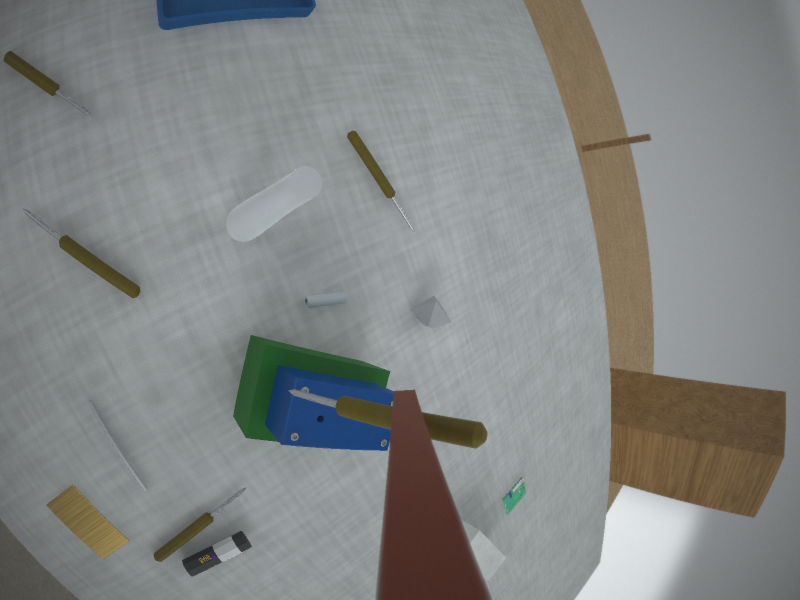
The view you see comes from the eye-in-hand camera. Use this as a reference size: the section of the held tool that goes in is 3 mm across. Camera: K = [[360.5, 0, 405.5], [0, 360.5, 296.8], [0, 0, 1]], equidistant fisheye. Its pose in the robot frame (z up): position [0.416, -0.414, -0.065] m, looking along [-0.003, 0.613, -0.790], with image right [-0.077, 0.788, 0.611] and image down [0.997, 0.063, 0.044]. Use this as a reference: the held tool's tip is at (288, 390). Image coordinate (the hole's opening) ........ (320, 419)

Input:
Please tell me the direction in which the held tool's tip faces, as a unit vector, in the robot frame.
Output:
[0.08, -0.26, -0.96]

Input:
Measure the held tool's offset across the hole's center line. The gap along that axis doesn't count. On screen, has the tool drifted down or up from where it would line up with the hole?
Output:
Up

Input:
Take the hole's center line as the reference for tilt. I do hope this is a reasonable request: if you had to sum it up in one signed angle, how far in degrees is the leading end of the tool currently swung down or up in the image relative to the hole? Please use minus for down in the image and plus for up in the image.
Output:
-3°

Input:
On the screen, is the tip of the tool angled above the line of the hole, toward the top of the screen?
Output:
No

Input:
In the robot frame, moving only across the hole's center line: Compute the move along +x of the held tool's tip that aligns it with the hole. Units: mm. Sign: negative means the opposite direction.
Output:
18.5

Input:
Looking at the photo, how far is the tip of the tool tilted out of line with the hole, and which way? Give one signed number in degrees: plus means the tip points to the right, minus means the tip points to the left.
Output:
-16°

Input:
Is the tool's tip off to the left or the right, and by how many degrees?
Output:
The left, 16°

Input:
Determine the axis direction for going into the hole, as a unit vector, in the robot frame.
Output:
[0.00, 0.00, -1.00]

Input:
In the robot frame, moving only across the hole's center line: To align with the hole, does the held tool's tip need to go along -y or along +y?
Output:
+y

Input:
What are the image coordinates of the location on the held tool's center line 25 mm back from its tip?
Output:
(325, 401)

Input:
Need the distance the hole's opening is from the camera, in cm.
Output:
18.3 cm

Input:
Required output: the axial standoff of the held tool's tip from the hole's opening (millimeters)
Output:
9.0

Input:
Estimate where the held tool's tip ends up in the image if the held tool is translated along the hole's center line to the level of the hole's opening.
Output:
(282, 385)

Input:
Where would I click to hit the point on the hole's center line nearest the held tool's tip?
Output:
(328, 425)
